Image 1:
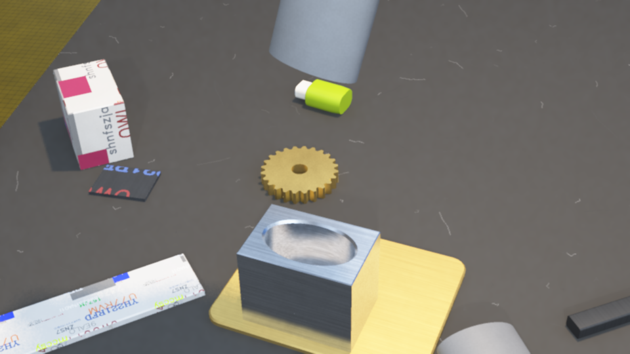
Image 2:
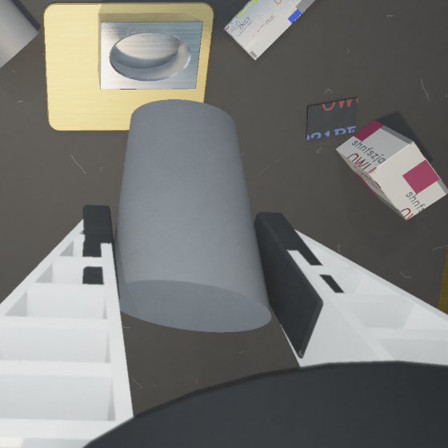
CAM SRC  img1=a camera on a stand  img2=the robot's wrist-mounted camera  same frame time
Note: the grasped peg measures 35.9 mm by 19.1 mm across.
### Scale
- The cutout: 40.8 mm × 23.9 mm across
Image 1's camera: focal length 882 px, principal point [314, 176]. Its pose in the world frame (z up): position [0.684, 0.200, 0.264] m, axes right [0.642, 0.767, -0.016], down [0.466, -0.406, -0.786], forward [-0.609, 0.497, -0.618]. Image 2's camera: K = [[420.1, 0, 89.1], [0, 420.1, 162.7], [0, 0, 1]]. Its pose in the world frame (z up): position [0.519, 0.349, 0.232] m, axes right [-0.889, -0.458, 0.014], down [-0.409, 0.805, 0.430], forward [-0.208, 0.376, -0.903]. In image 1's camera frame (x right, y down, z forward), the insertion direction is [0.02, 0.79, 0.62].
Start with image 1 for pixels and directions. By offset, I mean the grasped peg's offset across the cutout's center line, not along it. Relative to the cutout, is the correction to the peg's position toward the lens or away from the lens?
Toward the lens
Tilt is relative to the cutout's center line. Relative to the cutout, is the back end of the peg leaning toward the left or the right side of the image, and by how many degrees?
Toward the right side, 14.8 degrees
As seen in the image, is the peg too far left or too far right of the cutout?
Too far right
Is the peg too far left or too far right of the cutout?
right
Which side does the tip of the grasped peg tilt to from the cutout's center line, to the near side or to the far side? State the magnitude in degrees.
Near side, 10.4°
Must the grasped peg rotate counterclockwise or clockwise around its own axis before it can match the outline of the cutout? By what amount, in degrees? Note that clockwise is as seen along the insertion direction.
Counterclockwise, 3.4°
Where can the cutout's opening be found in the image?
[309, 242]
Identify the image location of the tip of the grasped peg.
[312, 65]
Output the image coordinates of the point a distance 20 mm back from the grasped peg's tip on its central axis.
[325, 14]
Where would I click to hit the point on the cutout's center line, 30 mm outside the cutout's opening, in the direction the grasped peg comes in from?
[307, 187]
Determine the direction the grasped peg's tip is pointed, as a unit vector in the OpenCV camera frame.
[-0.24, 0.86, 0.45]
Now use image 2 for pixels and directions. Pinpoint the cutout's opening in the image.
[150, 56]
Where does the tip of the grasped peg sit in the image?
[182, 123]
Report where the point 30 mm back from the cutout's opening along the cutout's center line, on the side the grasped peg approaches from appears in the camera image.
[159, 69]
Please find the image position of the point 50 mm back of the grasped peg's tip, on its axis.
[185, 235]
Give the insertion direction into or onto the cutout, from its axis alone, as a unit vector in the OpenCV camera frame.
[-0.01, -0.43, 0.90]
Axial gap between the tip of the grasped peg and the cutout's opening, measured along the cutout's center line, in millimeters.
83.4 mm
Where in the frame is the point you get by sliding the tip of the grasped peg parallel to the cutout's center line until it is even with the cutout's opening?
[148, 68]
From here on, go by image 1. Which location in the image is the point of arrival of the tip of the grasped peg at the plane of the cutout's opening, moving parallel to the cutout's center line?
[315, 233]
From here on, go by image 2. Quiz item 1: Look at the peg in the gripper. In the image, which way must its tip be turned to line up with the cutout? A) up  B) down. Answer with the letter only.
B
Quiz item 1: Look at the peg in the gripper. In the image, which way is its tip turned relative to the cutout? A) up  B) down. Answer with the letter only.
A
